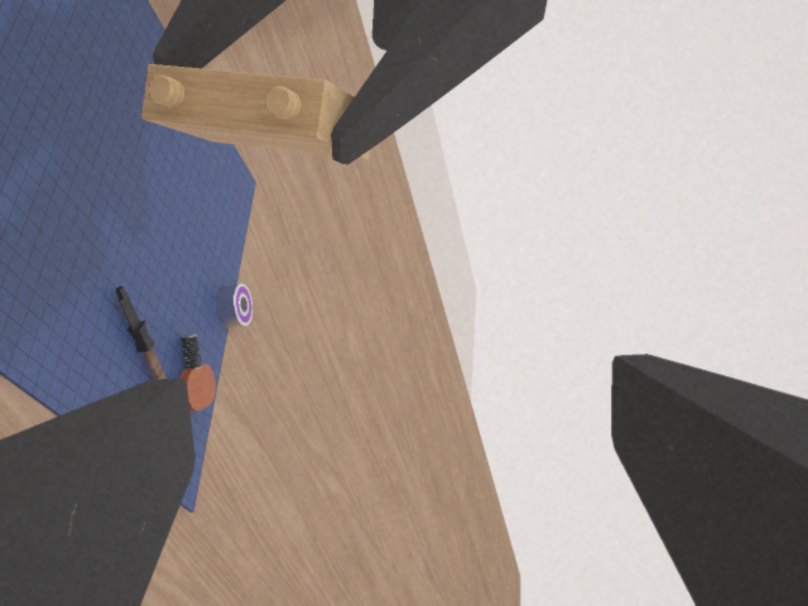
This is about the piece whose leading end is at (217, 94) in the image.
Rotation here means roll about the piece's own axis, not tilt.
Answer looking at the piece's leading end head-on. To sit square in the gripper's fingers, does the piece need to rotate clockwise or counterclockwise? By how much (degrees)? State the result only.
15 degrees clockwise
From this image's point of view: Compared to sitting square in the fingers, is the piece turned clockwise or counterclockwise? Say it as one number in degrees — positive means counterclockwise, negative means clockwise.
15
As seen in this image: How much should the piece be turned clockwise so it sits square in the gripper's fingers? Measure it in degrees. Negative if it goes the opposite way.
15
